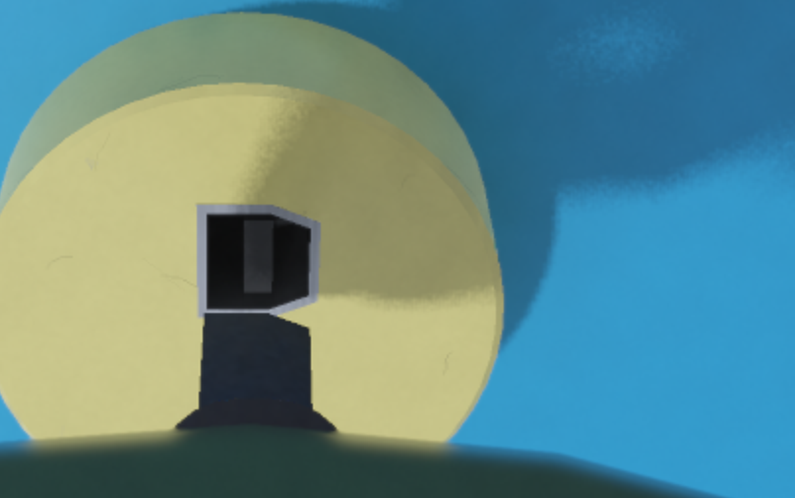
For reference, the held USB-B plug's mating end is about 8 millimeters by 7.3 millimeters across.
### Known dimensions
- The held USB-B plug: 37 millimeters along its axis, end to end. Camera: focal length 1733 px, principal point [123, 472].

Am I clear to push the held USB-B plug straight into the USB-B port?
Yes. It's lined up and straight, so guide it straight in.
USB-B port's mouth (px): [258, 262]
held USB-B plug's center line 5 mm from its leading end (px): [256, 400]
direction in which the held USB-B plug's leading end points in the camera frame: [0.07, -0.61, 0.79]
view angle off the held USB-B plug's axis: 34°
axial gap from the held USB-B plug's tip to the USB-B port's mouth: 13 mm
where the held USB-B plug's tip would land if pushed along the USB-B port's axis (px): [258, 262]
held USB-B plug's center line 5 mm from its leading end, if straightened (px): [256, 400]
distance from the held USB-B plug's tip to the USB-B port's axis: 0 mm
